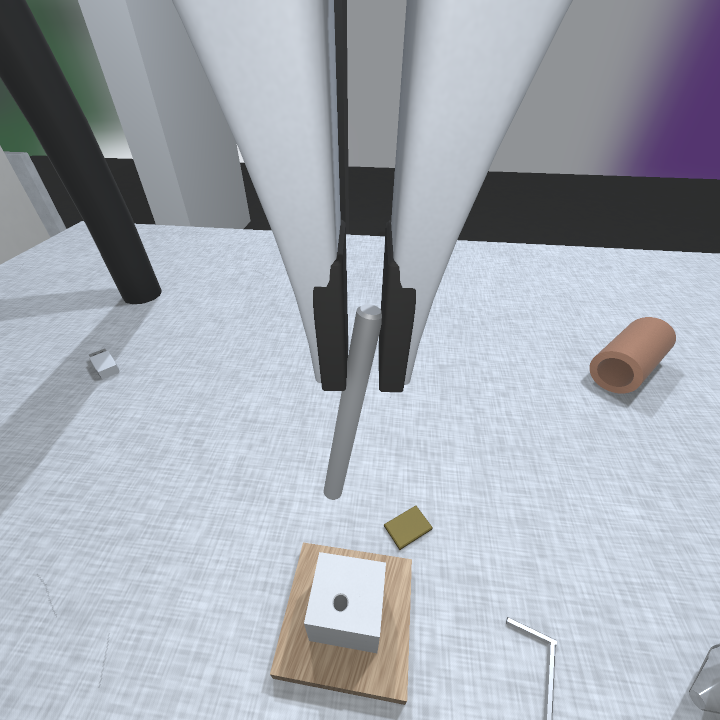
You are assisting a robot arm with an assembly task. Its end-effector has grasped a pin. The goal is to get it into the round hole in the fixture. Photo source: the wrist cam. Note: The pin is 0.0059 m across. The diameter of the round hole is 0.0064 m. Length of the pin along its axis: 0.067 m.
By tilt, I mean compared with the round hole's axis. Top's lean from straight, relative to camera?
3° away from the camera.
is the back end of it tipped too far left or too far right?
right
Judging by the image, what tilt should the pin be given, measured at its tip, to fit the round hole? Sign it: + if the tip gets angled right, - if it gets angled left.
9°
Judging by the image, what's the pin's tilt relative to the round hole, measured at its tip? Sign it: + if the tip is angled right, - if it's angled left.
-9°
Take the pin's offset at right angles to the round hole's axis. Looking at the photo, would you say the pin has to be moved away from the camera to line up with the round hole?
No
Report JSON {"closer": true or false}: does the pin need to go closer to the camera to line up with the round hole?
{"closer": true}
